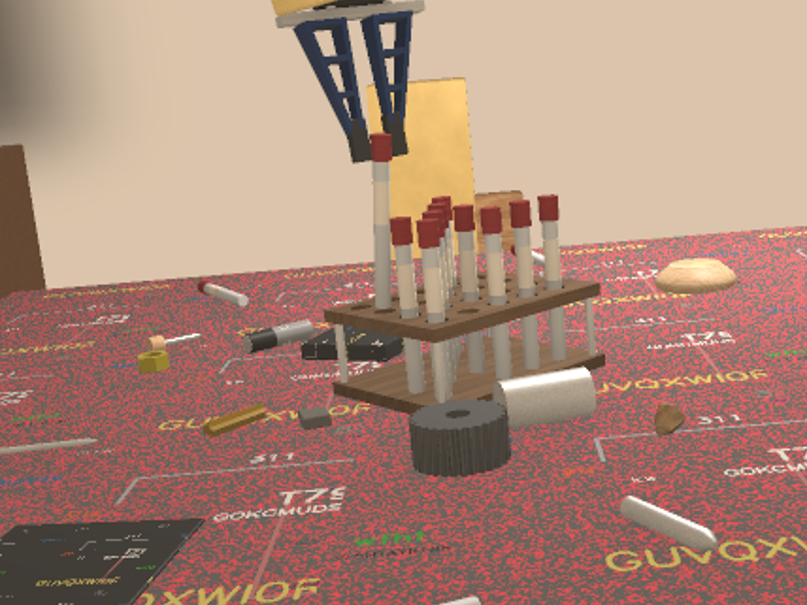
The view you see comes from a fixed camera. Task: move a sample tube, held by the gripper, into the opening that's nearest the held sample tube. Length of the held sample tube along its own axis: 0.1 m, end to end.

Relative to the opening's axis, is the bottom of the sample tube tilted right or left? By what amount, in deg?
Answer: Left, 4.8 deg

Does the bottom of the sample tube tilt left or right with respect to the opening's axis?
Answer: Left

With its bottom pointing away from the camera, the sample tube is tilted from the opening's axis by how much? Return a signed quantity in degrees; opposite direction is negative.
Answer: 4.9

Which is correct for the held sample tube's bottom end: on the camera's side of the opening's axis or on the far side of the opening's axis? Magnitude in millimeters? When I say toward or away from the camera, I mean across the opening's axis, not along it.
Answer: Hard to tell from this view: somewhere between 15.0 mm to the camera's side and 7.0 mm to the far side. I'd look again from closer, or from another side.
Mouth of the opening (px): (384, 311)
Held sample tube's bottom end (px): (383, 306)
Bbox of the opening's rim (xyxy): [373, 308, 395, 313]
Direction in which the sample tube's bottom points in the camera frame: [-0.02, 0.96, 0.28]
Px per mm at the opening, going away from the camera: 0.4
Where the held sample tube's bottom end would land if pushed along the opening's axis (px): (383, 310)
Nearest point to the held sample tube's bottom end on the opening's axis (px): (384, 307)
